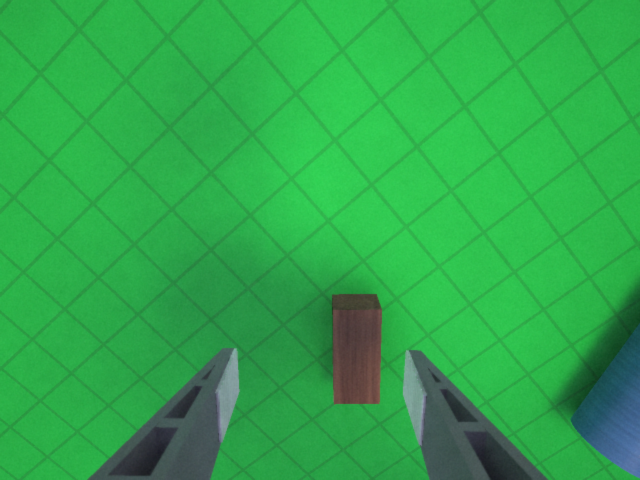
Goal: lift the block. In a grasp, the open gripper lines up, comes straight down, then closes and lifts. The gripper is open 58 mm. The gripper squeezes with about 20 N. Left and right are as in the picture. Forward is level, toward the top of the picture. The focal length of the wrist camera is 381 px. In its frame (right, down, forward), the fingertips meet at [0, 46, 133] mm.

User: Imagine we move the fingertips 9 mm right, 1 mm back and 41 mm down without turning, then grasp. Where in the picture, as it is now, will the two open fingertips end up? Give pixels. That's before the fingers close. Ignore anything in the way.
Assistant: [278, 318] and [406, 320]

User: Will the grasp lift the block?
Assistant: Yes

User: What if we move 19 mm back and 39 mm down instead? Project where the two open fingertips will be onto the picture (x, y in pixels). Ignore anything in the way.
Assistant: [258, 358] and [384, 359]

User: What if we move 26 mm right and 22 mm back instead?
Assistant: [313, 423] and [472, 425]

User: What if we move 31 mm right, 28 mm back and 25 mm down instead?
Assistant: [326, 393] and [461, 394]

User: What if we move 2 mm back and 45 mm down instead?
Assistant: [259, 318] and [384, 319]

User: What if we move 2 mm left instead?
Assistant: [232, 370] and [397, 372]

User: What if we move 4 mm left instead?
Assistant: [228, 370] and [393, 372]
